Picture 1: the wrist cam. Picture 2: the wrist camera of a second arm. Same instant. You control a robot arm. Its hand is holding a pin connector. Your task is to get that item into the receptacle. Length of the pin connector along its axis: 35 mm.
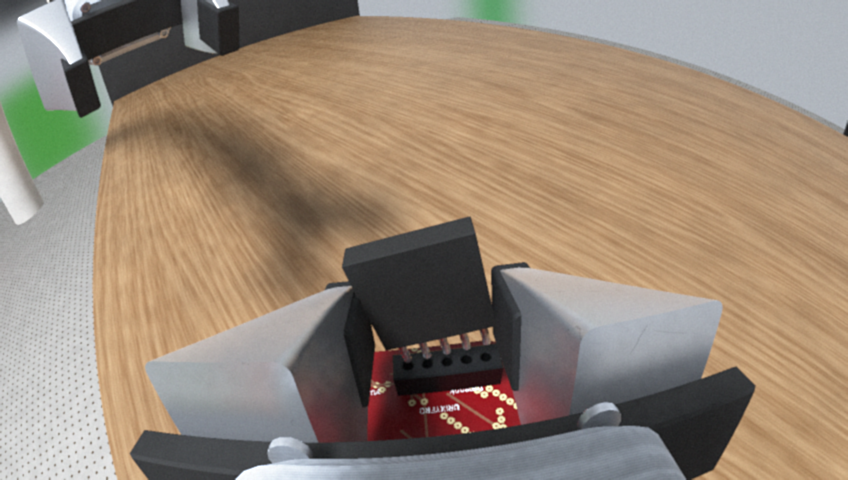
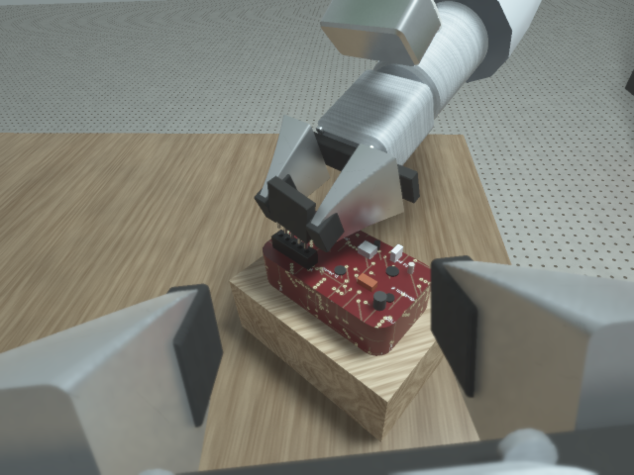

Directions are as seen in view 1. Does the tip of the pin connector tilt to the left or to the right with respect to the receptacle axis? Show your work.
Tip at [447, 351]
30 mm back along its center line: [413, 261]
If it were straight, that would be at [441, 264]
The difference has a component of 27.6 px to the left
At about 5.07 px/mm, that's 27.6 / 5.07 = 5.4 mm
Its top leans asin(5.4 / 30) = 10° that way, so its tip points to the right
=> Right

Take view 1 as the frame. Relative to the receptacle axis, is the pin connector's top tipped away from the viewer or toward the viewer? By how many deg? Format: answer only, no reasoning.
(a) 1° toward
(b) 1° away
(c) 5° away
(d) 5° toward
c
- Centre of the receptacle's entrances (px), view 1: [446, 361]
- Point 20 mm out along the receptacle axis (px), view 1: [443, 312]
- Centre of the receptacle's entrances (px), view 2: [293, 242]
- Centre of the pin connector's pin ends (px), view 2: [292, 237]
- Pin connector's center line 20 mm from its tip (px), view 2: [291, 213]
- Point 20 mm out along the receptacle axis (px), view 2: [290, 214]
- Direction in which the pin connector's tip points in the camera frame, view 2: [-0.03, 0.61, 0.79]
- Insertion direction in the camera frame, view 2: [0.05, 0.74, 0.67]
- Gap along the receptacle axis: 4.3 mm
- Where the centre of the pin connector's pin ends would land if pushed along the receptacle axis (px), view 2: [293, 242]
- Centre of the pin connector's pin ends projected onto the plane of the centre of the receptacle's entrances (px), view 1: [447, 360]

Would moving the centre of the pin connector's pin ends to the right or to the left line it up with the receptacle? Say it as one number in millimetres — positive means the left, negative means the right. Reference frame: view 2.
-0.4
